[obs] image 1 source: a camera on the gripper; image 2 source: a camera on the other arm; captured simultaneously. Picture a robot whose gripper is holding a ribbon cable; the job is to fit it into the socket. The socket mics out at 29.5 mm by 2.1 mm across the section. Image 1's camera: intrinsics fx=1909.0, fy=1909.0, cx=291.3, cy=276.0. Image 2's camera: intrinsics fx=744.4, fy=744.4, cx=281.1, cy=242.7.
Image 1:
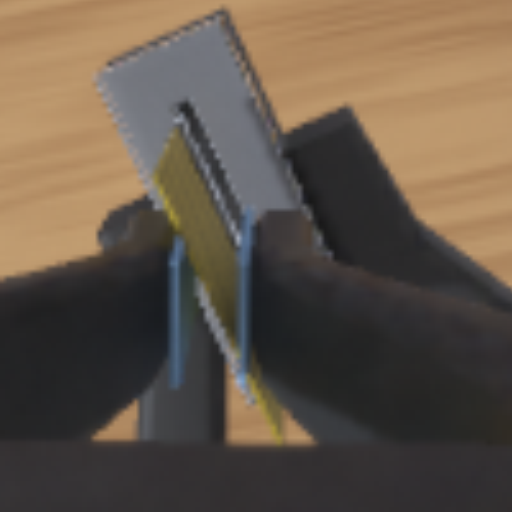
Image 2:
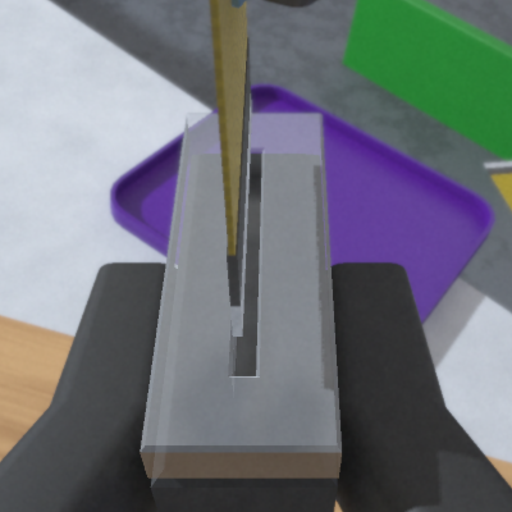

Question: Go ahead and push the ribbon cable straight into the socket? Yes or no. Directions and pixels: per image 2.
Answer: Yes. It's lined up and straight, so guide it straight in.
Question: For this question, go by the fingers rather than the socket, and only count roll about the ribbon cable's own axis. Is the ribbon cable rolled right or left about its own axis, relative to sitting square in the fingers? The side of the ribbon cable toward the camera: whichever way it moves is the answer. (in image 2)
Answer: right
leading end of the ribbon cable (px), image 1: (231, 228)
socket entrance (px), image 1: (234, 217)
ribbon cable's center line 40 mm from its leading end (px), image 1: (220, 304)
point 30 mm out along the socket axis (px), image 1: (226, 268)
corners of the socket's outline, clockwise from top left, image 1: (173, 107), (189, 99), (294, 325), (278, 332)
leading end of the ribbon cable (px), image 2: (243, 213)
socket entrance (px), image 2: (248, 247)
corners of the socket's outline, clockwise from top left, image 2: (243, 149), (262, 149), (256, 374), (231, 374)
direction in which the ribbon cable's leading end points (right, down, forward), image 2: [0.00, 0.67, 0.74]
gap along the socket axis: 5 mm
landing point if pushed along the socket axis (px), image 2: (245, 249)
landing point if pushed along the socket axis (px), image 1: (233, 221)
